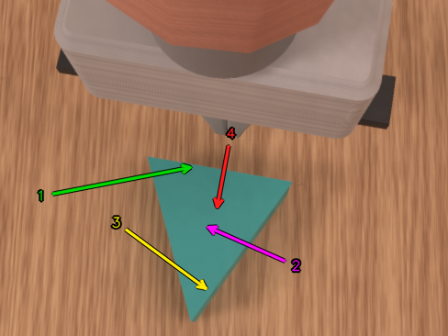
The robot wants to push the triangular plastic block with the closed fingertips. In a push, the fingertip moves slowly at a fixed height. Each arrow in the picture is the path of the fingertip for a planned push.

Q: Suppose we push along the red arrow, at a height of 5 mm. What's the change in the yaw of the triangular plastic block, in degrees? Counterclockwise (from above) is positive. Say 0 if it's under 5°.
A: 0
